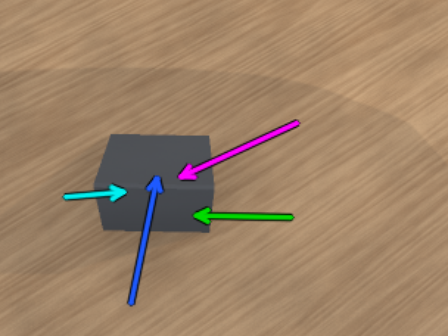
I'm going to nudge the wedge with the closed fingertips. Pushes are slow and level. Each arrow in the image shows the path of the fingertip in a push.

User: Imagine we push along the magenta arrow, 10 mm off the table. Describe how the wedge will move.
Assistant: It slides along with almost no turn.
